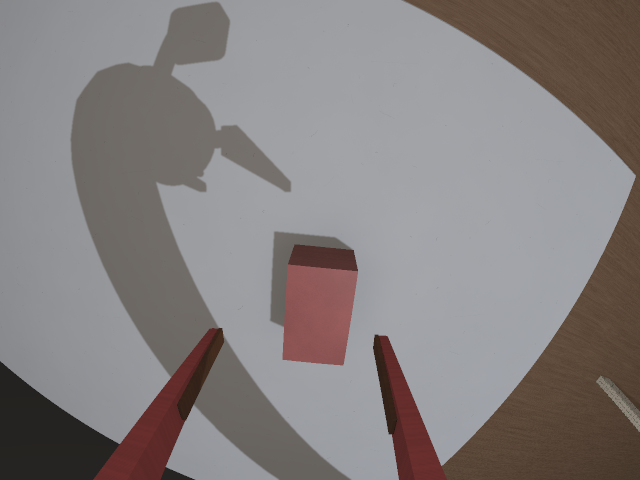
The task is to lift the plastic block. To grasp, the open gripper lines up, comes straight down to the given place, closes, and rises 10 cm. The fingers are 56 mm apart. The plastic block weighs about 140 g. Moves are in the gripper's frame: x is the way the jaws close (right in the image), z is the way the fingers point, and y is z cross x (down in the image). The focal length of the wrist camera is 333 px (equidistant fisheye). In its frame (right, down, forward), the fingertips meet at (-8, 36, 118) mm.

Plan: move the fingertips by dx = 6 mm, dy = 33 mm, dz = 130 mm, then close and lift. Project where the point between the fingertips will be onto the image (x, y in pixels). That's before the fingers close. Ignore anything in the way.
(320, 280)

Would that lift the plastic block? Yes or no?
Yes

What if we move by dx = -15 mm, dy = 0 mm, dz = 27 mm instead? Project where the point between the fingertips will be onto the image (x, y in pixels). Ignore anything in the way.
(268, 303)
